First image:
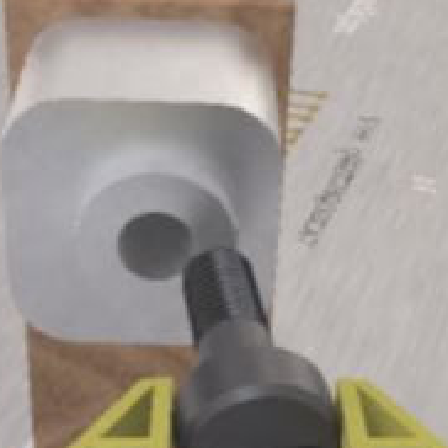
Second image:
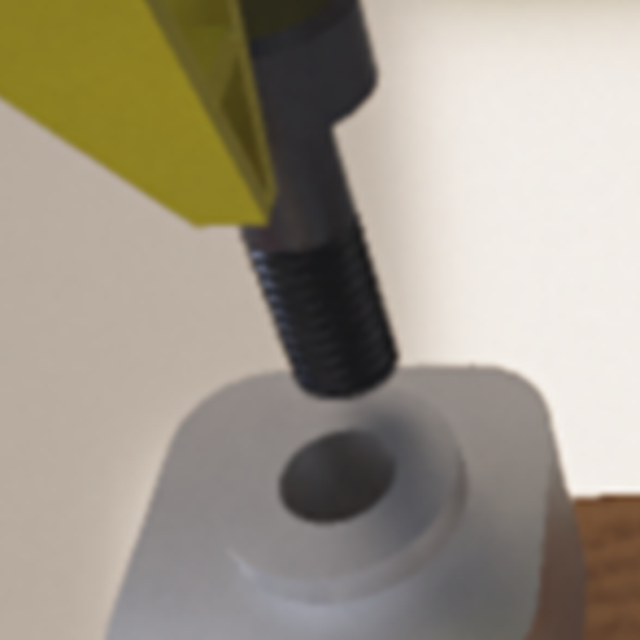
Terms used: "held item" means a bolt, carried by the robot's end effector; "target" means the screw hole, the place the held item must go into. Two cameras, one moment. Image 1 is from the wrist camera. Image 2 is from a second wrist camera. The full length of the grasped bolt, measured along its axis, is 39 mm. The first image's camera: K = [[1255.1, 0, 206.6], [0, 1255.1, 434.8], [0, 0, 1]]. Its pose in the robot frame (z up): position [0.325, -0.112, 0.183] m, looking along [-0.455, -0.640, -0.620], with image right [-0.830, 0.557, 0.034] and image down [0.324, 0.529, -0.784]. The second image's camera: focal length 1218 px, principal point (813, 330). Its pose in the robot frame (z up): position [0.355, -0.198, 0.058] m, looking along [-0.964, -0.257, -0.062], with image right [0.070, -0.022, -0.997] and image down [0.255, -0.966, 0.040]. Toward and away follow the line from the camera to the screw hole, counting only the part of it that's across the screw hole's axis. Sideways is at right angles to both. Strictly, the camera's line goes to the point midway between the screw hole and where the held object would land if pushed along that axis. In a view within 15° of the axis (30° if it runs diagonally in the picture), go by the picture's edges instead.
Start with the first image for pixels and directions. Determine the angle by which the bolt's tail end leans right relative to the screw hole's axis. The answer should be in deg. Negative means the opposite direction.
+7

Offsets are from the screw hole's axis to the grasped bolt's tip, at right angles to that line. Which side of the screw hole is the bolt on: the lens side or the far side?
the far side

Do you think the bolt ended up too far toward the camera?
No

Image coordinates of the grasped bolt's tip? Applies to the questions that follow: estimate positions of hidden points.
(216, 276)

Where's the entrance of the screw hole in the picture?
(156, 246)

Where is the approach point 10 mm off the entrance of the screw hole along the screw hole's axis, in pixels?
(153, 285)

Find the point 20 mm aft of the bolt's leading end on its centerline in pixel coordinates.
(238, 361)

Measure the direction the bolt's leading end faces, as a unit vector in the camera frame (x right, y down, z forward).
[-0.12, -0.62, 0.78]

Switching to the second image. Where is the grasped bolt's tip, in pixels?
(348, 368)

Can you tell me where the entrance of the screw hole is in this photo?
(338, 475)

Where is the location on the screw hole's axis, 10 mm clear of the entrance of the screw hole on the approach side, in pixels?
(307, 411)

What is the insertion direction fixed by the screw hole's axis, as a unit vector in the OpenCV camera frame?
[-0.02, 0.66, 0.75]

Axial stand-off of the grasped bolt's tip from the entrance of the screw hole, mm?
5.8 mm

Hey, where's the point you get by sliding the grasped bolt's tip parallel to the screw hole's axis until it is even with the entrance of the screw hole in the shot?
(364, 405)

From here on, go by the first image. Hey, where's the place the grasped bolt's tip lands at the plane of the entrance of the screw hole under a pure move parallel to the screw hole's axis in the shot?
(216, 255)
